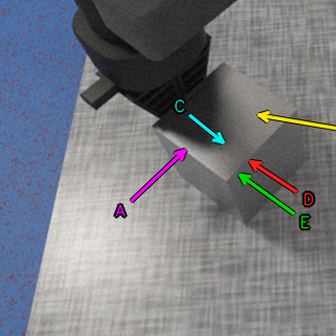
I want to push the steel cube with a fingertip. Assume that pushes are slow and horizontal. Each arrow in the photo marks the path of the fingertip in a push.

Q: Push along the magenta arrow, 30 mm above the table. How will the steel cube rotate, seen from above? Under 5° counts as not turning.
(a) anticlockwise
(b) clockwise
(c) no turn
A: b
